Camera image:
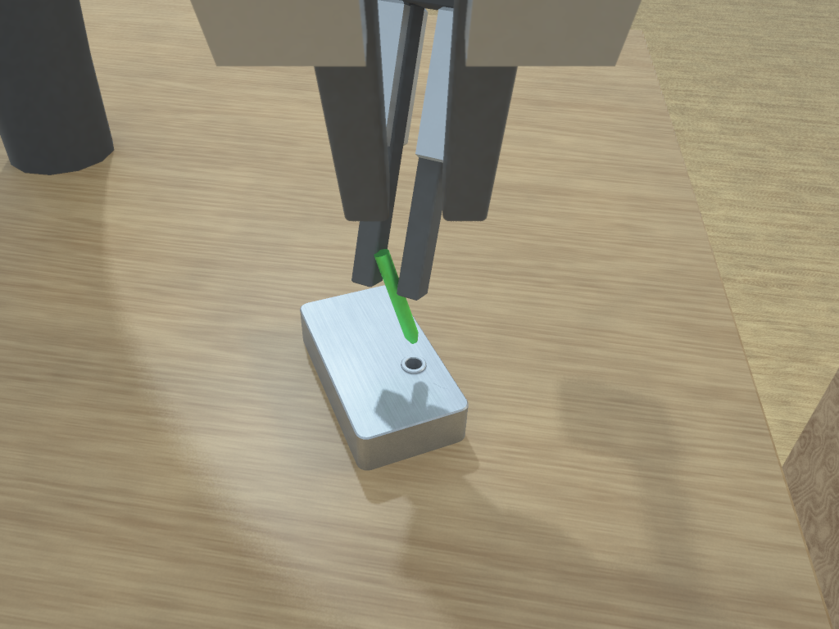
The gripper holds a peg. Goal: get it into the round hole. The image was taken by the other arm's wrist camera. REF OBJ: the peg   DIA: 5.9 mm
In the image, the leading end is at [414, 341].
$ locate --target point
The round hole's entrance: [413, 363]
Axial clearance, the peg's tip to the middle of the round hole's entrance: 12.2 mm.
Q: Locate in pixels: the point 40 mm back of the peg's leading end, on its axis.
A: [382, 256]
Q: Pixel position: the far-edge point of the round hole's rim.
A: [413, 357]
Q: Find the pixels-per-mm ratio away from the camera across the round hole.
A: 1.7
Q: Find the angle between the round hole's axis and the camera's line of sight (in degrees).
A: 46 degrees
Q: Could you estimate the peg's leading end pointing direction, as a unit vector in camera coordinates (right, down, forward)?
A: [0.29, 0.82, 0.50]
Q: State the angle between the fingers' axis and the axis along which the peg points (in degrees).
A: 28 degrees
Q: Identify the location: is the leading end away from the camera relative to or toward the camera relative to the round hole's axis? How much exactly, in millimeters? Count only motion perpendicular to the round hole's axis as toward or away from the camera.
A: Toward, 0.4 mm
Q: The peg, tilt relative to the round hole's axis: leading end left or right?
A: Right
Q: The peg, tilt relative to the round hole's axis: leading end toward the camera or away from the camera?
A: Toward
